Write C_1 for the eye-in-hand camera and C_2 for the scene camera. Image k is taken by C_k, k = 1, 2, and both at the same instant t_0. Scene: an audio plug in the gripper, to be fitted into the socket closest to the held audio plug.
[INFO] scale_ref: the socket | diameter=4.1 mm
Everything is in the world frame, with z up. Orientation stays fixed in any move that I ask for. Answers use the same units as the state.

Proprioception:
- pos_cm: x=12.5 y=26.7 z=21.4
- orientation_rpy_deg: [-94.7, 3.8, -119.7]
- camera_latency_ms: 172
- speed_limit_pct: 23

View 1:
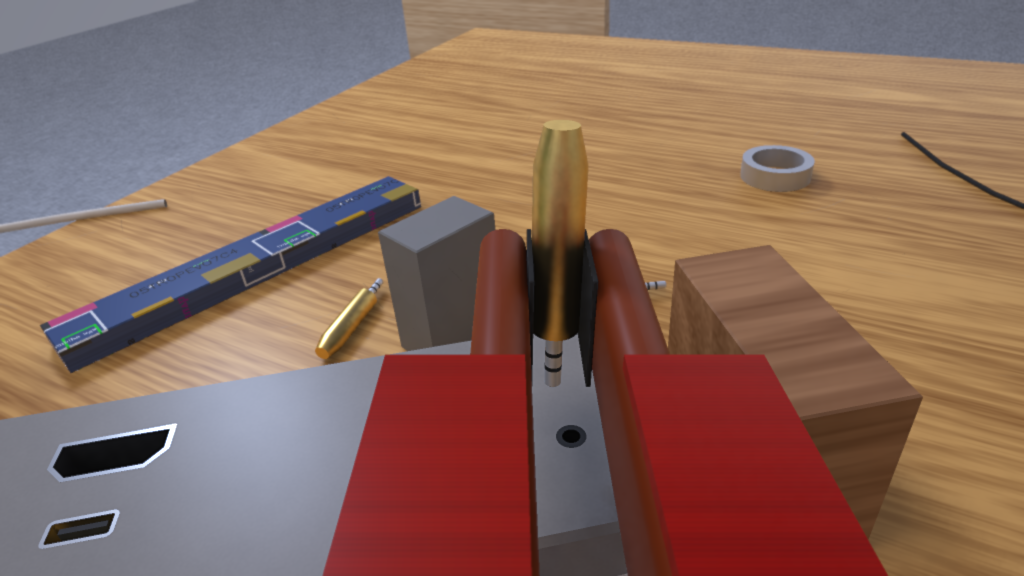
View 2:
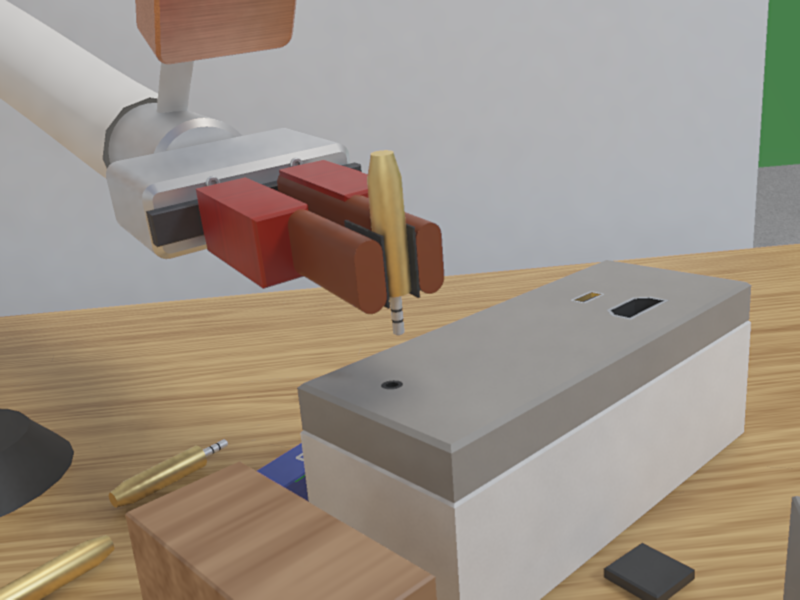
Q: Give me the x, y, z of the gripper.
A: x=12.5 y=26.7 z=21.4
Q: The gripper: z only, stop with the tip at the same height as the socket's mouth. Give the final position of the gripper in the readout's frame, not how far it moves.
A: x=12.5 y=26.7 z=19.8
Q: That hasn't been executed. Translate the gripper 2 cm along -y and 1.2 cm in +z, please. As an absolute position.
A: x=12.5 y=24.7 z=22.6
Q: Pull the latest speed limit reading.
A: 23%
